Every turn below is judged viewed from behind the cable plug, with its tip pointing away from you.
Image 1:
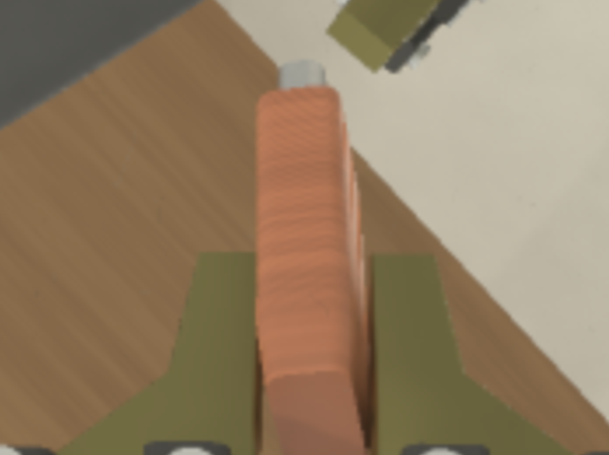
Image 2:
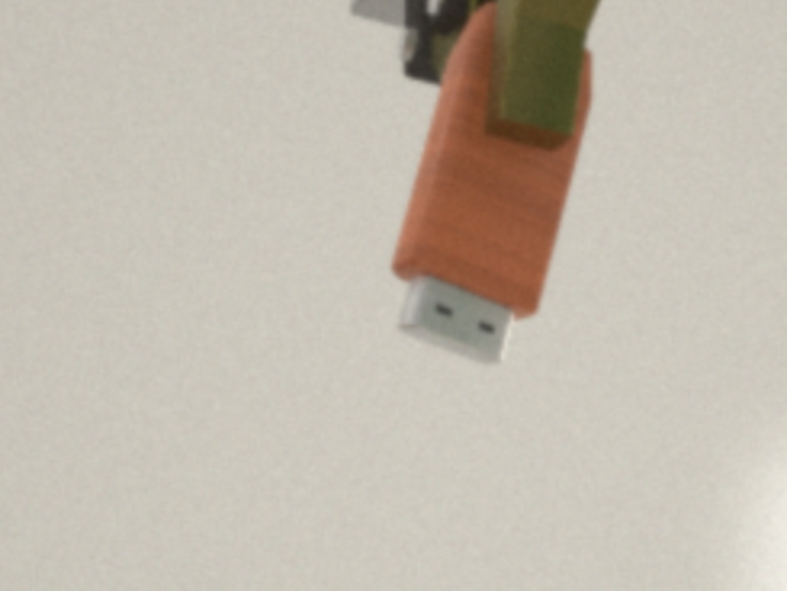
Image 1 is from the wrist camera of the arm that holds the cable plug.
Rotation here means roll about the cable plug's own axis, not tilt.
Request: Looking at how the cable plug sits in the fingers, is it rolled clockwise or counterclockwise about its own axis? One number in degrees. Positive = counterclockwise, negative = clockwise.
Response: 8
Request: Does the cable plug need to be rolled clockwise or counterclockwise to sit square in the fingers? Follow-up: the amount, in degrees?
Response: clockwise, 8°
